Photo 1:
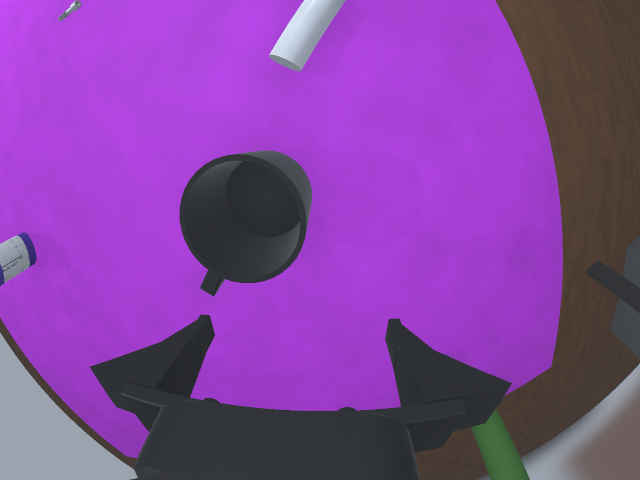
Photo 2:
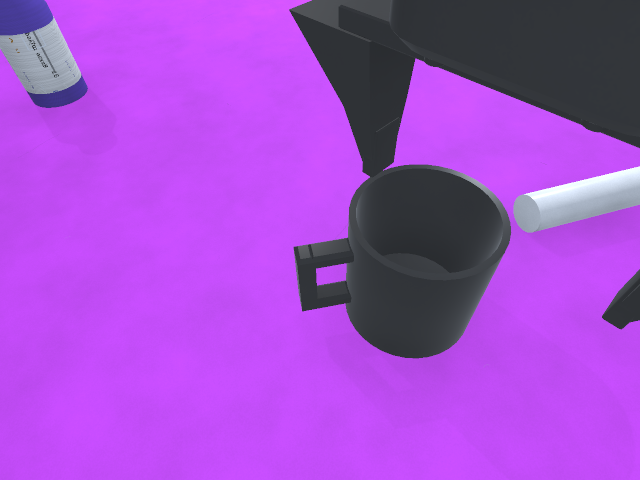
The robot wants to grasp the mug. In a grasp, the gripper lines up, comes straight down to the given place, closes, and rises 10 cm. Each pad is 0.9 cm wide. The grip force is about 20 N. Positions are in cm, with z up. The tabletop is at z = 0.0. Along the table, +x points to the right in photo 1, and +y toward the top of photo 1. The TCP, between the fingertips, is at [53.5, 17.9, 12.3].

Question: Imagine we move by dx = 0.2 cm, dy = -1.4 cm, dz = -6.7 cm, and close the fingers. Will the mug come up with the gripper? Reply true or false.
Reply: false

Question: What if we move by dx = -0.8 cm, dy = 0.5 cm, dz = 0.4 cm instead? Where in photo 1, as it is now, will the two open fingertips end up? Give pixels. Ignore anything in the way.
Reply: [193, 319] and [372, 326]

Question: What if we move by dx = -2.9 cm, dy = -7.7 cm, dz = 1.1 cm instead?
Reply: [195, 422] and [320, 436]

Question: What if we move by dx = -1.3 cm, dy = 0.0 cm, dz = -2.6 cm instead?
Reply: [208, 295] and [352, 298]

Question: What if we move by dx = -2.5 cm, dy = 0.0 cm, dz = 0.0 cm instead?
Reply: [168, 320] and [330, 330]

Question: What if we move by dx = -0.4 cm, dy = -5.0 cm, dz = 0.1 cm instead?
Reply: [226, 391] and [367, 397]

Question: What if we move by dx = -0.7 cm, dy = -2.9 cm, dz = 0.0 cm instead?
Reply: [213, 366] and [365, 373]

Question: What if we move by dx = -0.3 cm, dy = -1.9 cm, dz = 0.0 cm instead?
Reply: [214, 353] and [374, 358]
